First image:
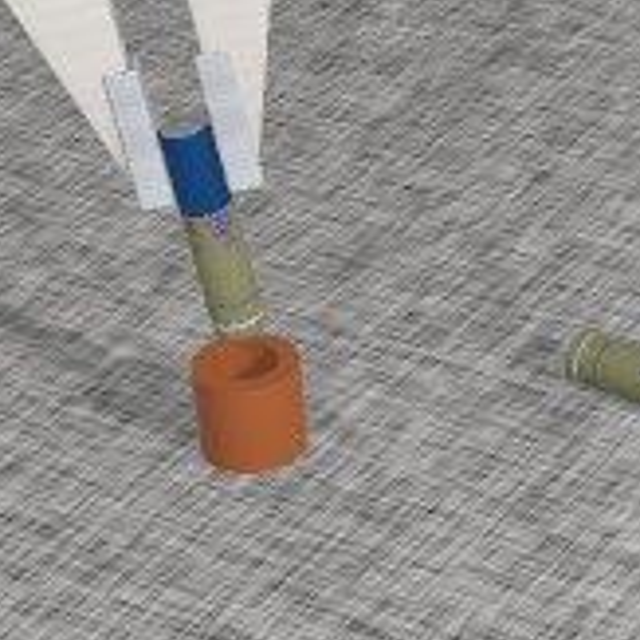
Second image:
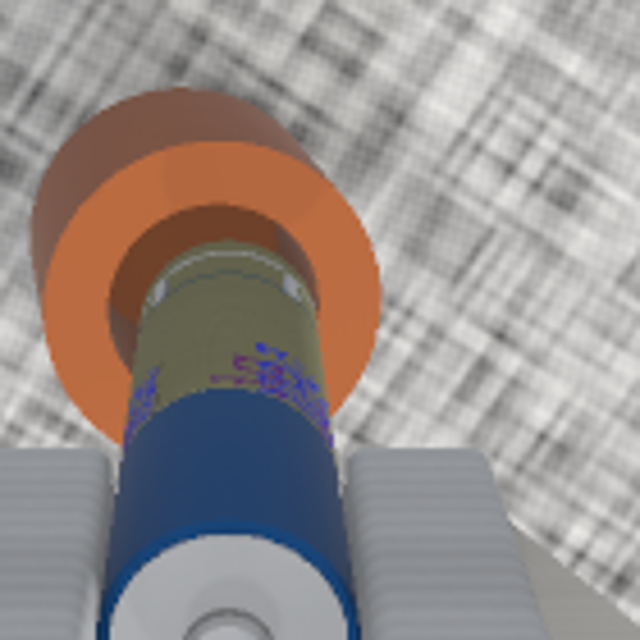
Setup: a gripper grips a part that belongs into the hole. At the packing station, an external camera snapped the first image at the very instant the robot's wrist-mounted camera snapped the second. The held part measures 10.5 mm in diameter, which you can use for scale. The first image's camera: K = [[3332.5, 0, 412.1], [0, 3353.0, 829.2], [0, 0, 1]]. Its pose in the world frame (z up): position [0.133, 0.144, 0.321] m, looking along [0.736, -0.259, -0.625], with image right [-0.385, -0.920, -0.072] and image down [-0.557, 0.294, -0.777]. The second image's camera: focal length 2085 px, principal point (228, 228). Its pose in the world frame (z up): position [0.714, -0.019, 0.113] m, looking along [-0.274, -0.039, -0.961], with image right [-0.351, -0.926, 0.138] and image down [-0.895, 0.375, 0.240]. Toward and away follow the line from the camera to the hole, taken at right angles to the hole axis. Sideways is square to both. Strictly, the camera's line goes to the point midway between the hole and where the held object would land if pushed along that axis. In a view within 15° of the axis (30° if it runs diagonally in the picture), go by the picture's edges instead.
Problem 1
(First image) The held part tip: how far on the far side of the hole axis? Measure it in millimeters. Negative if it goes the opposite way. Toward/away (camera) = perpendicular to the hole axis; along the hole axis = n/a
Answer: 1.1
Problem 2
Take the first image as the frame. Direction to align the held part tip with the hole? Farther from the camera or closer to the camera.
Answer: Closer
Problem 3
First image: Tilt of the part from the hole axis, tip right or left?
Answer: Right
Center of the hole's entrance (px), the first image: (244, 361)
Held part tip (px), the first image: (240, 327)
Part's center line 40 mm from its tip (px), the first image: (189, 143)
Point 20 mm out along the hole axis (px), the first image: (234, 270)
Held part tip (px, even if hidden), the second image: (228, 324)
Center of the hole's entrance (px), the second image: (214, 308)
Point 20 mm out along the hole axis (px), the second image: (262, 410)
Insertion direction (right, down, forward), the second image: [-0.14, -0.24, 0.96]
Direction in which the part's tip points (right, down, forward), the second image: [0.00, -0.24, 0.97]
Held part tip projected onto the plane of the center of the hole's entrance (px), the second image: (213, 291)
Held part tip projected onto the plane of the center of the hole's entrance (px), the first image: (244, 358)
